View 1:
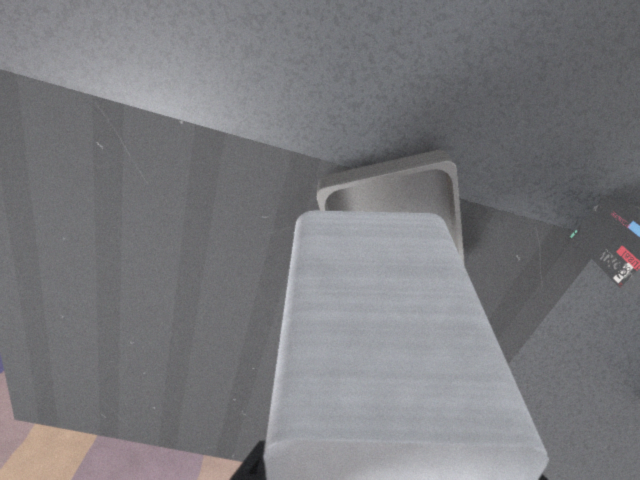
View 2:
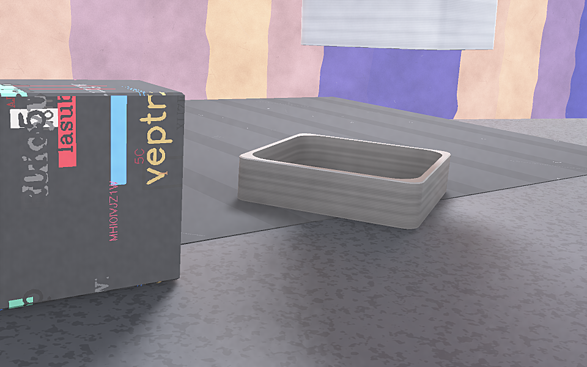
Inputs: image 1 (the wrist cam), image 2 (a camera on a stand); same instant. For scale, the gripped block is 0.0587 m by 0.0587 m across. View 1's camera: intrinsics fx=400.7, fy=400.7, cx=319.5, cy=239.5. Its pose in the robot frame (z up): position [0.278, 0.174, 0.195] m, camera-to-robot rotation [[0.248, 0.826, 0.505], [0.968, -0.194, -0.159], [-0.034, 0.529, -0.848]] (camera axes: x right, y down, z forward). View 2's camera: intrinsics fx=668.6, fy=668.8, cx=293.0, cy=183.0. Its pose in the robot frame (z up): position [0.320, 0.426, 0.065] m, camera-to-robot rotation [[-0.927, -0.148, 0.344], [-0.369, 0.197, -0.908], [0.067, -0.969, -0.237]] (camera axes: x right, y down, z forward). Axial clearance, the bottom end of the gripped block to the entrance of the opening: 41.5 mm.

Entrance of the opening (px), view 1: x=394, y=234
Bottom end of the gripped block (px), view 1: x=366, y=271
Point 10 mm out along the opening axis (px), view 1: x=396, y=244
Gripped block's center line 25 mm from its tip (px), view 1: x=370, y=314
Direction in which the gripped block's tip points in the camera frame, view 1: [0.02, -0.57, 0.82]
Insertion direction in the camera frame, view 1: [0.03, -0.53, 0.85]
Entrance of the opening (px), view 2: x=351, y=154
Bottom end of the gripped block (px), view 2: x=398, y=47
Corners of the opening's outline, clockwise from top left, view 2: x=243, y=156, x=304, y=133, x=445, y=152, x=415, y=181
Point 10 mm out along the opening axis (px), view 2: x=353, y=128
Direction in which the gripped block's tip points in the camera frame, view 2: [-0.03, 0.98, 0.22]
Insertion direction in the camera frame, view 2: [-0.07, 0.97, 0.24]
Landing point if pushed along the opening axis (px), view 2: x=387, y=151
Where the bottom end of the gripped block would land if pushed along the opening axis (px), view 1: x=360, y=223
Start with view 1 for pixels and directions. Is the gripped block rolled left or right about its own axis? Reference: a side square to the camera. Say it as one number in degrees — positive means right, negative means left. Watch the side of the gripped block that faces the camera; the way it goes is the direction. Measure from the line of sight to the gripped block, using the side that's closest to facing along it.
9
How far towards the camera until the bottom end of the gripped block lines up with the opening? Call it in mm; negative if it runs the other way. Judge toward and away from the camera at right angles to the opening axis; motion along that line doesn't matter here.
-10.1
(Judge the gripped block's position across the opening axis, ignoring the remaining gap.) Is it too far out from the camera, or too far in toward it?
Too far in toward the camera, 10.1 mm.
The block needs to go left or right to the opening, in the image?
Right
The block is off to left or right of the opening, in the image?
Left
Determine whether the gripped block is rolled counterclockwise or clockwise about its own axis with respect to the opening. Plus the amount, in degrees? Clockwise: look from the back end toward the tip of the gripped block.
15° clockwise
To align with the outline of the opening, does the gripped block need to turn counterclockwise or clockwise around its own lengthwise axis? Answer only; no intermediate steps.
Counterclockwise
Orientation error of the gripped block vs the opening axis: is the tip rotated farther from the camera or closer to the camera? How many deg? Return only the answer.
3° closer
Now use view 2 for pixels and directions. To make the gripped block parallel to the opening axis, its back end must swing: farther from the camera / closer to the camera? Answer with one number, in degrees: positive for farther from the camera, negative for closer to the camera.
-1
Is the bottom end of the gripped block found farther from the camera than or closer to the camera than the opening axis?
Farther
